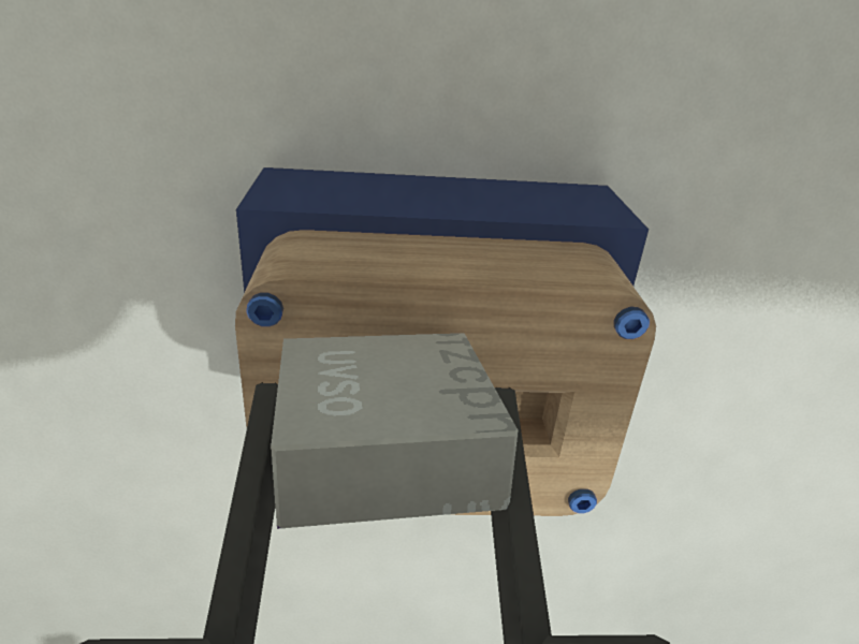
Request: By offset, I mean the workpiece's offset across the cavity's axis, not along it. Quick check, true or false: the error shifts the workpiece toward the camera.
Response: True
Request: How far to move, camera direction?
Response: 20.4 mm away from the camera.
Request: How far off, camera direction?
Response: 20.4 mm too close to the camera.
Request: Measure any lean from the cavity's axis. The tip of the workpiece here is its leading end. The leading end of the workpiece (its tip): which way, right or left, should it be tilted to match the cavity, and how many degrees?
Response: Right, 8°
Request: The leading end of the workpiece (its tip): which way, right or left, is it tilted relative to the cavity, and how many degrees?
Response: Left, 8°
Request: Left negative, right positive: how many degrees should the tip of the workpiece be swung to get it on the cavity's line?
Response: 8°
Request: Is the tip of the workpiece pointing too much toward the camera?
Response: No
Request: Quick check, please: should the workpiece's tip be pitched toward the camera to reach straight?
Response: Yes
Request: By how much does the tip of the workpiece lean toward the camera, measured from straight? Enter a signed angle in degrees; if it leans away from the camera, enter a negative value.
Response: -7°
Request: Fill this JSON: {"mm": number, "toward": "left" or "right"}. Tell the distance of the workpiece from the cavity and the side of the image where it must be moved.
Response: {"mm": 18.0, "toward": "right"}
